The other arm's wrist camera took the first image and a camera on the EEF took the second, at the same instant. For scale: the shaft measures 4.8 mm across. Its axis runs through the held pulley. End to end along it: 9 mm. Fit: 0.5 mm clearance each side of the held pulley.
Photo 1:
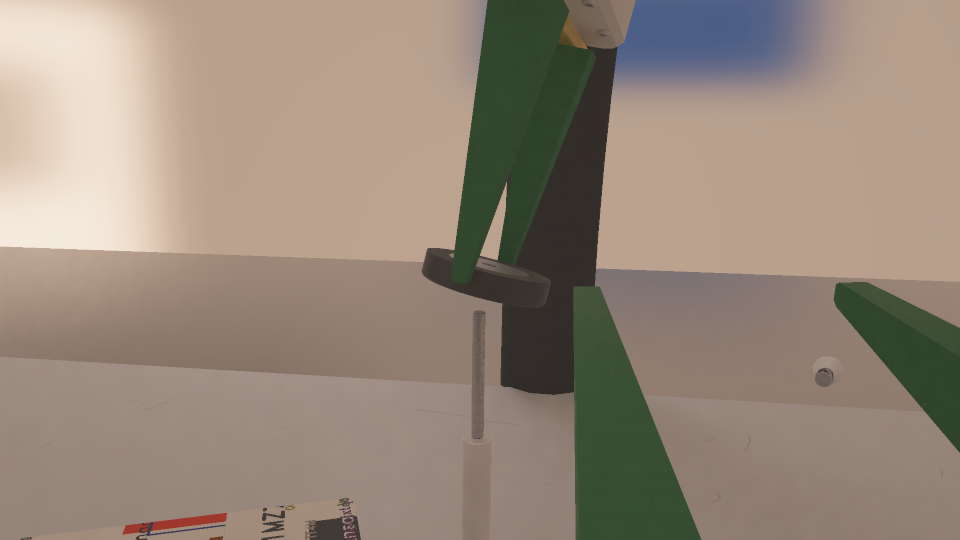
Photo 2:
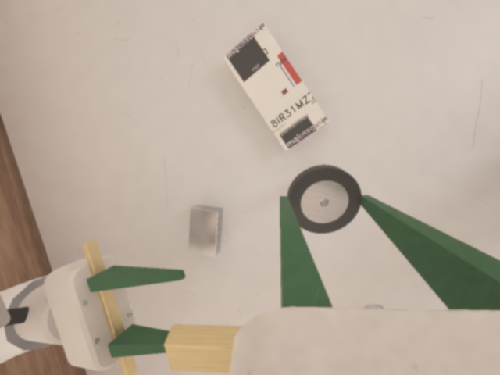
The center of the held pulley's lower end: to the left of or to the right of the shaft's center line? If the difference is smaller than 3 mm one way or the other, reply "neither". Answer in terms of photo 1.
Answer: neither

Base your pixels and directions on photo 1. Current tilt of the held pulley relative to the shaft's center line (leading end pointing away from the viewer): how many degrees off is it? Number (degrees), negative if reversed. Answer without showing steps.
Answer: -4.2

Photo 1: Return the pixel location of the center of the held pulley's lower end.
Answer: [482, 288]

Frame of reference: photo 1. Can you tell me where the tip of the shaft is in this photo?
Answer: [479, 311]

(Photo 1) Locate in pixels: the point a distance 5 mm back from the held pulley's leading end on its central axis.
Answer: [486, 275]

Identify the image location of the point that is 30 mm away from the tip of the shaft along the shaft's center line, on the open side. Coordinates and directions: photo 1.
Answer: [480, 232]

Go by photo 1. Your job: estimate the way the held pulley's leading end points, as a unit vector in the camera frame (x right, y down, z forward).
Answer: [-0.25, 0.96, 0.11]

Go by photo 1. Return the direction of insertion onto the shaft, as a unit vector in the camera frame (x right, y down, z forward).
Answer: [-0.01, 0.98, 0.18]

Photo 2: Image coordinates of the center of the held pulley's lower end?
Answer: [320, 197]

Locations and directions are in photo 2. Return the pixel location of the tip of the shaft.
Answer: [319, 192]

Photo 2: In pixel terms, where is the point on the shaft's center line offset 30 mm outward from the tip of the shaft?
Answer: [326, 201]

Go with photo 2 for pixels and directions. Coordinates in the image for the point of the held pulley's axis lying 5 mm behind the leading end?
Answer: [322, 200]

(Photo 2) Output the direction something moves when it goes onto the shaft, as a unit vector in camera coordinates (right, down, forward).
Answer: [0.20, -0.15, 0.97]

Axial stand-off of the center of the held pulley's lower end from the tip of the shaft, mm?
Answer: 9 mm

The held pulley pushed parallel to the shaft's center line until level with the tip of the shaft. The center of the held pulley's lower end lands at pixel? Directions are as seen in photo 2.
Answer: [319, 194]

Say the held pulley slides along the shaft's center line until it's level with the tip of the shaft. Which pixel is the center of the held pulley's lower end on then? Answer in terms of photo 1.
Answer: [482, 312]
